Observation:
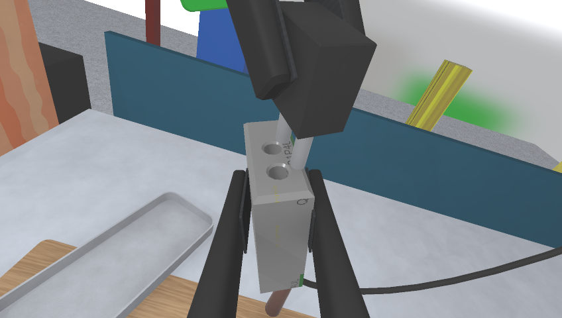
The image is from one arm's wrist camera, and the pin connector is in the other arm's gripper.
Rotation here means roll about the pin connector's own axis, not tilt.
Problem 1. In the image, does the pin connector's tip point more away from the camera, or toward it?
Away

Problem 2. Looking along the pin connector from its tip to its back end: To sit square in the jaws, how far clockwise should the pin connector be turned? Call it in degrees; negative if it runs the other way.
0.1
